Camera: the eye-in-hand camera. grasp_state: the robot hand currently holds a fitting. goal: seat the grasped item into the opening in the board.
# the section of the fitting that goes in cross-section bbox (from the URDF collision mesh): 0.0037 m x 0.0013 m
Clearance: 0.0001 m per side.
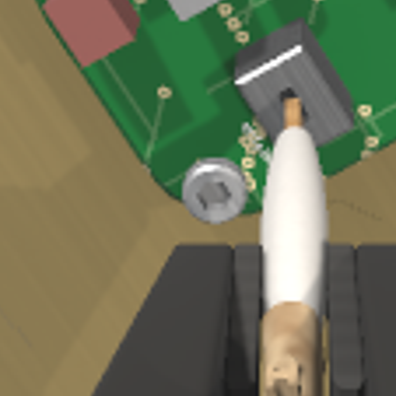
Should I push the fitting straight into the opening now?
Not yet. Roll the fitting 23° counterclockwise, as seen from its rear end. Then slide it straight in.
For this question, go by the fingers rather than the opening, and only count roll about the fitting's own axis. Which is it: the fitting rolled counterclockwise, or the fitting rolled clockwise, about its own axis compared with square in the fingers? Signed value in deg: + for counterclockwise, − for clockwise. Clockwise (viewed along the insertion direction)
7
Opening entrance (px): (294, 106)
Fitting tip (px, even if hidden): (295, 113)
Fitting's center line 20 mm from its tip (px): (294, 224)
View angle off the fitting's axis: 25°
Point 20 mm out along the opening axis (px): (294, 215)
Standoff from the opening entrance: 0.15 cm
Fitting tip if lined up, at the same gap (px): (294, 113)
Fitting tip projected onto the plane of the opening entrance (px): (295, 106)
